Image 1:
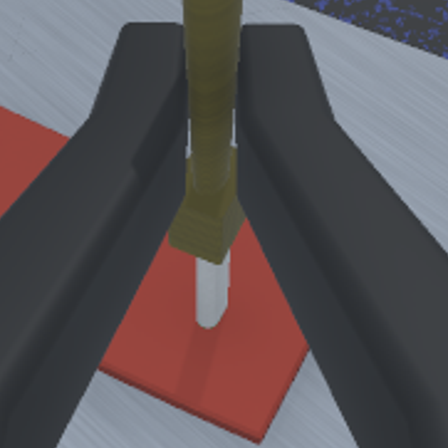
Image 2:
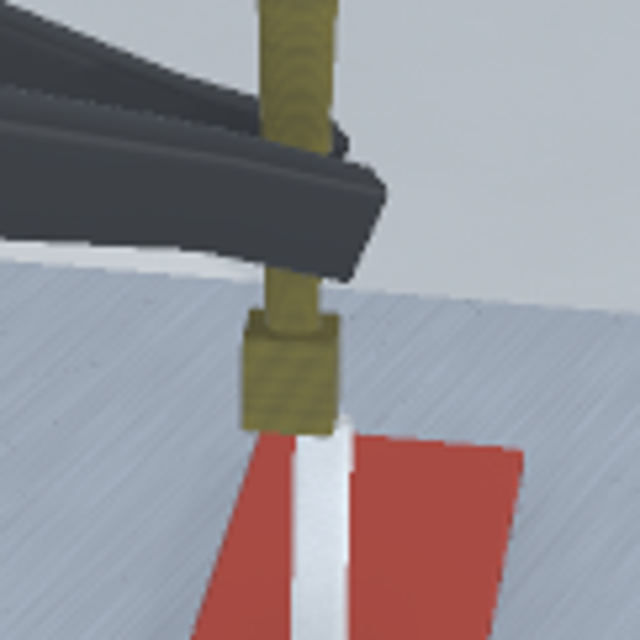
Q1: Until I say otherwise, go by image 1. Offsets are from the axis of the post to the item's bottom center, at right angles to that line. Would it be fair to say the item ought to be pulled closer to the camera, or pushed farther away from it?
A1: pushed
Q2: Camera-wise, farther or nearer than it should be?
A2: Nearer
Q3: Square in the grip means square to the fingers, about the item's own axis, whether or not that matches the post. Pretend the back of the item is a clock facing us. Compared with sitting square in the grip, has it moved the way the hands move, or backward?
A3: It has moved the way the hands move, 24°.
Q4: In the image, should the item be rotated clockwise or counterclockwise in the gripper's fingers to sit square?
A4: counterclockwise
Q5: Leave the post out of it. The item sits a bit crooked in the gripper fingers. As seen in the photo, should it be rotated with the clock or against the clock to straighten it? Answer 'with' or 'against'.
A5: against
